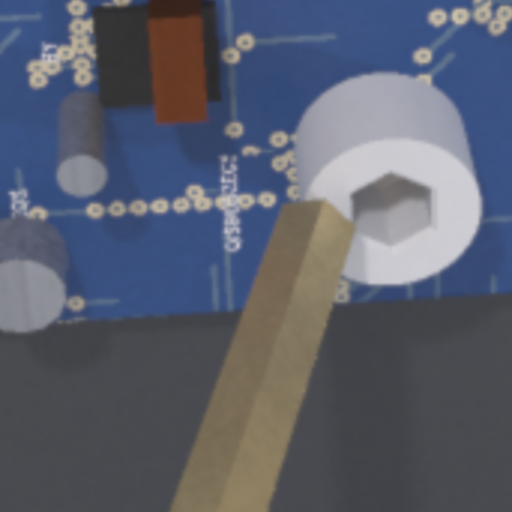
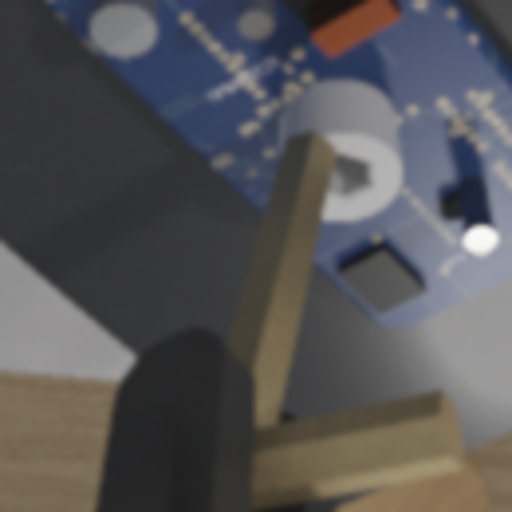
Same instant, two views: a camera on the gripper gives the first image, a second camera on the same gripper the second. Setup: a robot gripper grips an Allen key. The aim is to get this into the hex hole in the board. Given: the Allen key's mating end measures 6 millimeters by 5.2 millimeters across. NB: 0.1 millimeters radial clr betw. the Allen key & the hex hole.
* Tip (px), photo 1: [315, 229]
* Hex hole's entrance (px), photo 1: [391, 213]
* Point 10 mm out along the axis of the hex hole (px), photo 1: [407, 304]
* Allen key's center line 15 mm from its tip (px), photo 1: [267, 369]
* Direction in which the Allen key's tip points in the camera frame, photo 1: [0.22, -0.50, 0.84]
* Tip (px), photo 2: [309, 154]
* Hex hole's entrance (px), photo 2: [341, 178]
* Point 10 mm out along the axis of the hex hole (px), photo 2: [346, 248]
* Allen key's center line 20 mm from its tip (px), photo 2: [282, 263]
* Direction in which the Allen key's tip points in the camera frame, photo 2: [0.12, -0.36, 0.93]
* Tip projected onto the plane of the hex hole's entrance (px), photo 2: [309, 149]
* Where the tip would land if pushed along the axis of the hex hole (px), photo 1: [314, 222]
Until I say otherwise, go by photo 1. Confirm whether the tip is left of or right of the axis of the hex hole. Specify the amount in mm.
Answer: 5.3 mm left
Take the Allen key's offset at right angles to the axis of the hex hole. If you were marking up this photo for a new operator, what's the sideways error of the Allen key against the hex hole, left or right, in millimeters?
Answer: Left, 5.3 mm
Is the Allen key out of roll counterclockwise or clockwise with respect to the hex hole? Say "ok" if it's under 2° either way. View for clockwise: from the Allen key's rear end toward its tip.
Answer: Clockwise
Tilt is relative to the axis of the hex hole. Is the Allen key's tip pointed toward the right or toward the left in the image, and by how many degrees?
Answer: Toward the right, 15.8°
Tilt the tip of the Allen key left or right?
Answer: Left
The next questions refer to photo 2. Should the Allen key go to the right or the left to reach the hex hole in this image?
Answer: The right
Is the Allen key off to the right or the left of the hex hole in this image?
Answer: The left
